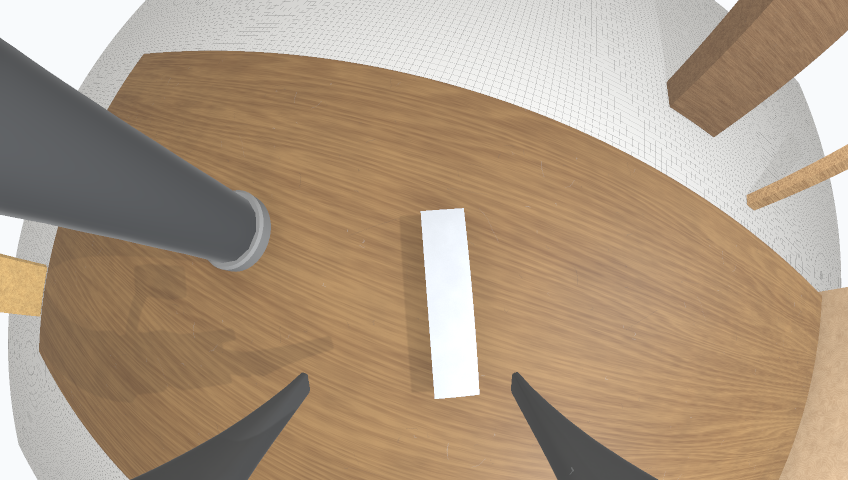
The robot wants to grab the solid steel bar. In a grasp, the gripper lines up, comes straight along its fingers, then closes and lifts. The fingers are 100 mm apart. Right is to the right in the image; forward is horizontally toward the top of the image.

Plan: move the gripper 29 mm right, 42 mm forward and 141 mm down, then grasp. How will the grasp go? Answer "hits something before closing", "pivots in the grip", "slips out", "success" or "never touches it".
success

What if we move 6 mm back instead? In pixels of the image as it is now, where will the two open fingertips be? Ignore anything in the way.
(309, 392) and (511, 392)

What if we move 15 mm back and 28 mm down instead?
(326, 395) and (498, 395)

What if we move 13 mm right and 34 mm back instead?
(336, 445) and (533, 440)

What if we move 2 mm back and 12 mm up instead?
(300, 392) and (518, 392)

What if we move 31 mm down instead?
(327, 370) and (497, 369)

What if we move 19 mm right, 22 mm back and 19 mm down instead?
(355, 413) and (533, 407)

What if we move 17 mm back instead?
(311, 412) and (511, 412)

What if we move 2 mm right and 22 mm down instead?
(326, 373) and (504, 372)
